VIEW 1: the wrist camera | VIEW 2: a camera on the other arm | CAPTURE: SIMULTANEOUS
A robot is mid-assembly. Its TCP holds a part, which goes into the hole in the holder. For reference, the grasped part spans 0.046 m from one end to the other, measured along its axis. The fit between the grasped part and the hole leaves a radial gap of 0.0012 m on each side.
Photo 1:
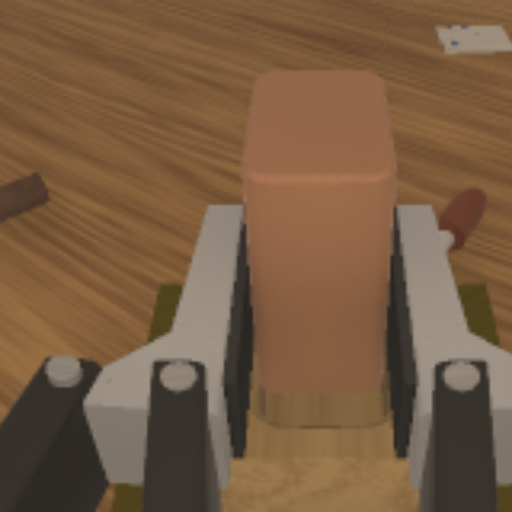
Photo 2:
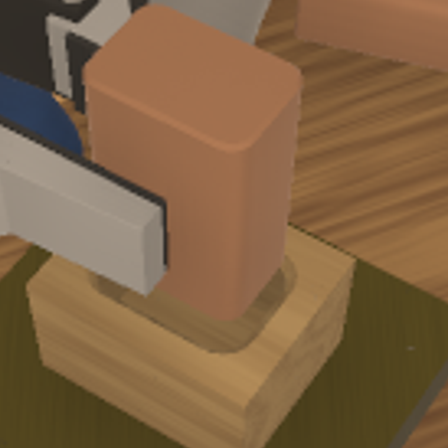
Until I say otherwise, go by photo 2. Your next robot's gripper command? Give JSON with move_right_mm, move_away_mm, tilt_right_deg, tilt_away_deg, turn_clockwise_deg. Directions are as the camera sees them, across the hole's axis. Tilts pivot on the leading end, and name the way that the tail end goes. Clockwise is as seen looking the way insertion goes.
{"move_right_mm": -0.4, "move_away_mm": -0.6, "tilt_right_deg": 0, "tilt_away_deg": 0, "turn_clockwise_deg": 0}
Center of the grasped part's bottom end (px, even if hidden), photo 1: (320, 330)
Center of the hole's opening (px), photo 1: (324, 347)
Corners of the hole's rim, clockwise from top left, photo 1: (265, 285), (382, 285), (394, 417), (255, 418)
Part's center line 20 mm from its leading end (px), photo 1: (319, 249)
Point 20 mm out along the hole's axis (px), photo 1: (324, 270)
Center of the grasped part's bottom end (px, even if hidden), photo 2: (192, 254)
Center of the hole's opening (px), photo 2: (190, 271)
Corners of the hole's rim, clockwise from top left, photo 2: (153, 195), (297, 269), (231, 354), (85, 274)
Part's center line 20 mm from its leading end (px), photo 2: (192, 183)
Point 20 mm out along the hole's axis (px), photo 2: (189, 204)
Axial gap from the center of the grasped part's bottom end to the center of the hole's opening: 4.7 mm
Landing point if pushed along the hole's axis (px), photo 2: (192, 269)
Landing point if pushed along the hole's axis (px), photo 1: (320, 347)
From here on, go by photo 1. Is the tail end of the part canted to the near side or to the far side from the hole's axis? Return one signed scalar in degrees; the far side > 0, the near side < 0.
0.1
